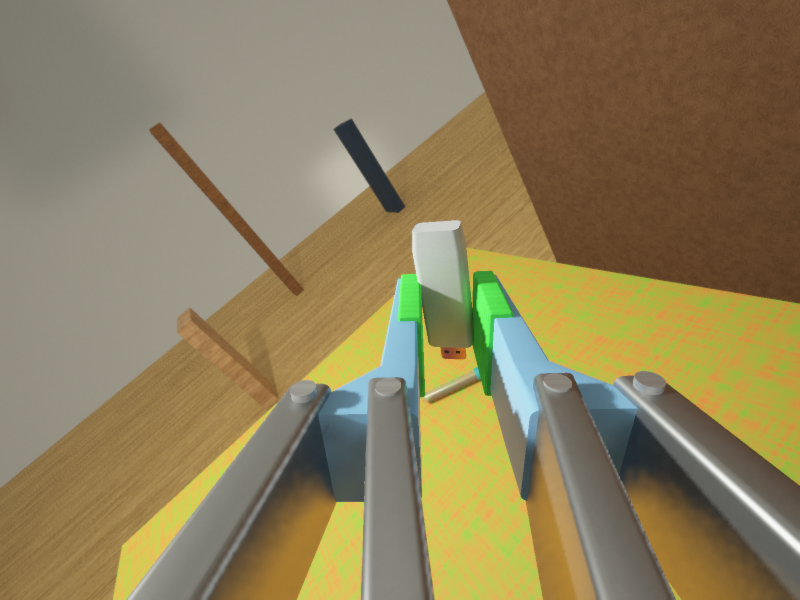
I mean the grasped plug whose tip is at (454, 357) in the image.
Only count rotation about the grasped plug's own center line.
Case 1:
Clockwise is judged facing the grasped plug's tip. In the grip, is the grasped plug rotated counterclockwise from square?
Yes
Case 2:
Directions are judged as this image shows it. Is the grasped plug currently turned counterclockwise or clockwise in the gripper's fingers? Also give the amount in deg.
15° clockwise
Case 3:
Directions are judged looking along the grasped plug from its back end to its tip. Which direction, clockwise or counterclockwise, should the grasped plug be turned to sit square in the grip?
Counterclockwise
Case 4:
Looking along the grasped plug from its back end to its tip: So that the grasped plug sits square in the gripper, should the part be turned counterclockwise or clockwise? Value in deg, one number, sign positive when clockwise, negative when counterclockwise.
-15
